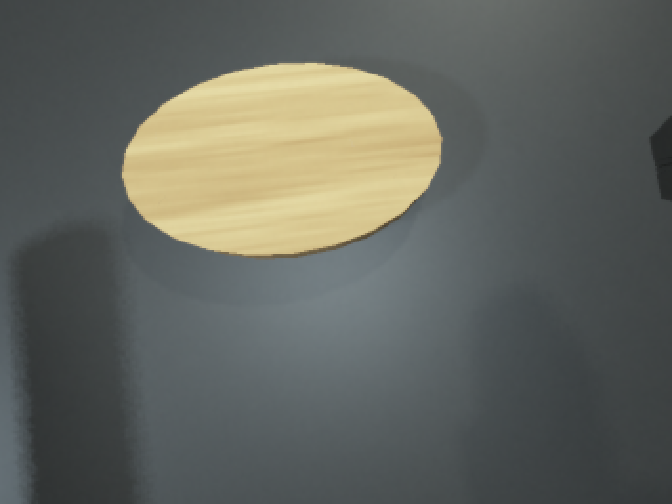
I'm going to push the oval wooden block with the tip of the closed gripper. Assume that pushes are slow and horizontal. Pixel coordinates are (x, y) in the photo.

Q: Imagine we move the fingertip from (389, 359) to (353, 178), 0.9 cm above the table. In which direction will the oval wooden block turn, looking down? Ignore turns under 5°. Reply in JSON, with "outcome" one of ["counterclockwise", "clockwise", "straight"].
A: {"outcome": "counterclockwise"}
